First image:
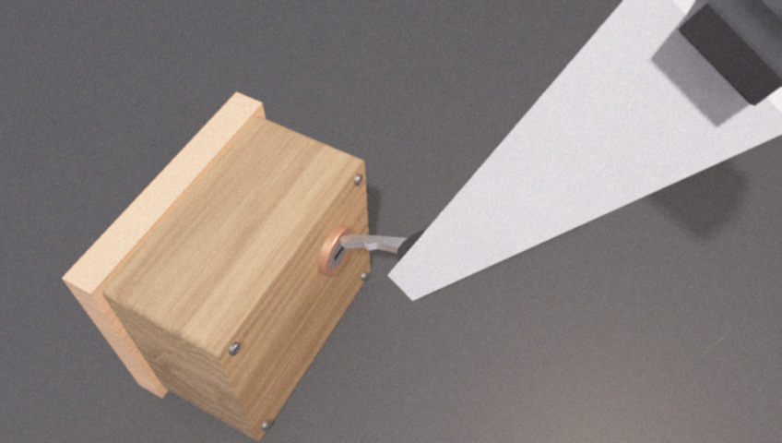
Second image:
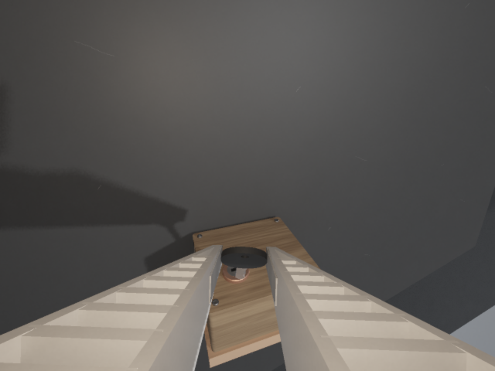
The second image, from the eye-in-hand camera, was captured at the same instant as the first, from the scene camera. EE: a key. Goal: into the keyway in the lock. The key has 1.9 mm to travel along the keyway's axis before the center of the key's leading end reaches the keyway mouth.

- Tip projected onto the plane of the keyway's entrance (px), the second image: (239, 279)
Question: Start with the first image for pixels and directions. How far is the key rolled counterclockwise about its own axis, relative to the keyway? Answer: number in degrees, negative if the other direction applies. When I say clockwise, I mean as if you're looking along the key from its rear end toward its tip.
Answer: -20
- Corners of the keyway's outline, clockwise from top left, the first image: (344, 242), (344, 247), (334, 261), (334, 257)
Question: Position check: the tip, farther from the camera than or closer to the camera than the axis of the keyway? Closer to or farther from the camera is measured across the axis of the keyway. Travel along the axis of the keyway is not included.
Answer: Closer
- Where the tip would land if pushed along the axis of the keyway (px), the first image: (337, 238)
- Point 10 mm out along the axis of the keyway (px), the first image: (364, 264)
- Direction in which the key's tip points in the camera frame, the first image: [-0.83, -0.05, 0.56]
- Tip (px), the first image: (342, 240)
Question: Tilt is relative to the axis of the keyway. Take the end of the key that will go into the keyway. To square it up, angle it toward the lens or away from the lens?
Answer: Toward the lens
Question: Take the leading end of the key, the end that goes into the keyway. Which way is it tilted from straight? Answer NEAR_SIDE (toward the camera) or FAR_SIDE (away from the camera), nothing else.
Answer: FAR_SIDE
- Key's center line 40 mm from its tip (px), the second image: (244, 256)
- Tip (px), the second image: (239, 277)
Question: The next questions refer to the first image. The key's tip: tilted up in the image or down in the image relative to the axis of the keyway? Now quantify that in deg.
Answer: Down, 15°
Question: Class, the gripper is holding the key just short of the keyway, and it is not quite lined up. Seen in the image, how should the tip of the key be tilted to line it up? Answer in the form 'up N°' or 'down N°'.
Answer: up 15°
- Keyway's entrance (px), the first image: (339, 252)
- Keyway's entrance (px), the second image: (235, 269)
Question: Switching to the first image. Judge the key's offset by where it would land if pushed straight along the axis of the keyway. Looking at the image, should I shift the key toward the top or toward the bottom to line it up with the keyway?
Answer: Shift it toward the bottom of the image.
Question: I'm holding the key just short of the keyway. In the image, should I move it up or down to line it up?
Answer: down
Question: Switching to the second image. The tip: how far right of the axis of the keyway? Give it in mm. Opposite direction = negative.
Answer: 2.8
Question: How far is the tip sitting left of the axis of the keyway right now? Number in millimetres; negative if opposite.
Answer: -2.8
